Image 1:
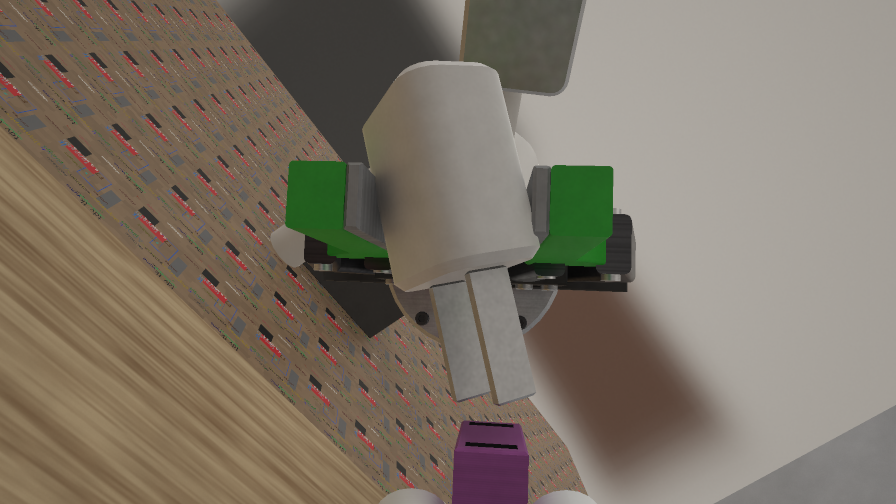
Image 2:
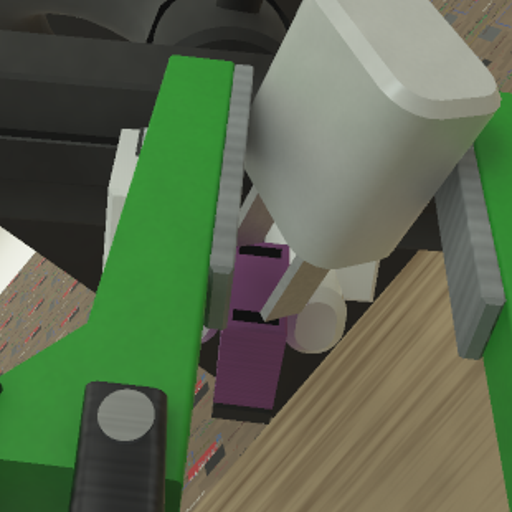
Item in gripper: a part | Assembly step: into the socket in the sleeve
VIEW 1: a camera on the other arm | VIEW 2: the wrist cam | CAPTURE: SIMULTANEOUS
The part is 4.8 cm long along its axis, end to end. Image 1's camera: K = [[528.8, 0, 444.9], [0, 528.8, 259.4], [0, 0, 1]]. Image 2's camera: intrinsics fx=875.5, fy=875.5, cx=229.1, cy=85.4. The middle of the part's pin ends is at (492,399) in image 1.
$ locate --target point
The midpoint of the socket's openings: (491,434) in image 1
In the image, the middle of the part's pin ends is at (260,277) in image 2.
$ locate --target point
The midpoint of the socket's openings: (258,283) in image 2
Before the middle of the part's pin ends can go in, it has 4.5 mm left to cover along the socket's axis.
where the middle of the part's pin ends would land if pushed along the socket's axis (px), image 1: (491,430)
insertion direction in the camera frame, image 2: [-0.08, 0.78, 0.62]
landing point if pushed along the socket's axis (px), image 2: (257,296)
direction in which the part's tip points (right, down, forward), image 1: [0.21, 0.97, -0.12]
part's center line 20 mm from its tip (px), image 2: (312,190)
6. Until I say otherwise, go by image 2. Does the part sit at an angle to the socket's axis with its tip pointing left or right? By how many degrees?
15° left
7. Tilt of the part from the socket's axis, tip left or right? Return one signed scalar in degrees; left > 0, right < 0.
+15
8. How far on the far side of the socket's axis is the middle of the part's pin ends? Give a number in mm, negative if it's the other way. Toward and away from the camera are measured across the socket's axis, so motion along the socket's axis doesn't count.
-3
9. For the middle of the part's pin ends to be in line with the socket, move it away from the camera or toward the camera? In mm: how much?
3 mm away
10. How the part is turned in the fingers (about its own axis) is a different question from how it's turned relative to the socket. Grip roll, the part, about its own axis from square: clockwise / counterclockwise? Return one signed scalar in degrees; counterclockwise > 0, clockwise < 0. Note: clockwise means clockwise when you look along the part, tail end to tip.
+31
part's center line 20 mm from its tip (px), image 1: (463,269)
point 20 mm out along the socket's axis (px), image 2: (272,191)
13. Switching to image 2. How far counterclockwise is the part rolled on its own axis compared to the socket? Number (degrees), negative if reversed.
+31
